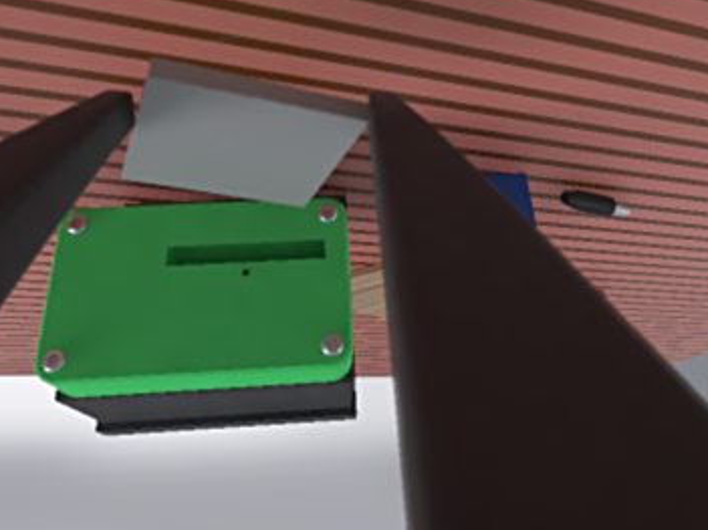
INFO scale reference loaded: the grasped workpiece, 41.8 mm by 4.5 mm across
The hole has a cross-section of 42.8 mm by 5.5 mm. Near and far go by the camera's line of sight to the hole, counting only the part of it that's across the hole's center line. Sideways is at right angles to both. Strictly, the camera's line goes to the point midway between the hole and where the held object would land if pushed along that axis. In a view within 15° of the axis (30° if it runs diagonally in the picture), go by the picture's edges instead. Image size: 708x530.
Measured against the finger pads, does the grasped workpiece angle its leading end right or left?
Left

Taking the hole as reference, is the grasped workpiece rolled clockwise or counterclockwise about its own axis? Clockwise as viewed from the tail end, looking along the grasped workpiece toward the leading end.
Clockwise

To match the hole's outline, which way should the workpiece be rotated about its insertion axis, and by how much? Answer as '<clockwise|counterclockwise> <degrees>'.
counterclockwise 3

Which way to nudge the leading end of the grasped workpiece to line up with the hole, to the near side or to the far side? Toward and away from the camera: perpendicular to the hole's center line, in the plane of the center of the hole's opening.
Near side

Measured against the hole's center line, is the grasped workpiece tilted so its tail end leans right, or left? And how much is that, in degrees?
Right, 20 deg

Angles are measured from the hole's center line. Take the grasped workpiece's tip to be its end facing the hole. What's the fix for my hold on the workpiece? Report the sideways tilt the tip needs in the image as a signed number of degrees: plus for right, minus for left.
20°
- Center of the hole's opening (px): (246, 252)
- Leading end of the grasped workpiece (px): (217, 185)
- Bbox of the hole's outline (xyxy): [165, 239, 325, 266]
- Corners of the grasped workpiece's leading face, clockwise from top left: (124, 160), (304, 190), (304, 207), (120, 178)
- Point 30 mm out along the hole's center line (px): (233, 209)
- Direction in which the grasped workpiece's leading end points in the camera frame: [-0.39, 0.54, 0.75]
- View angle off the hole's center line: 20 deg
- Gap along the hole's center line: 37.3 mm
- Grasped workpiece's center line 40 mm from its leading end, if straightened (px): (186, 92)
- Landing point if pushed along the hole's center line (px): (236, 241)
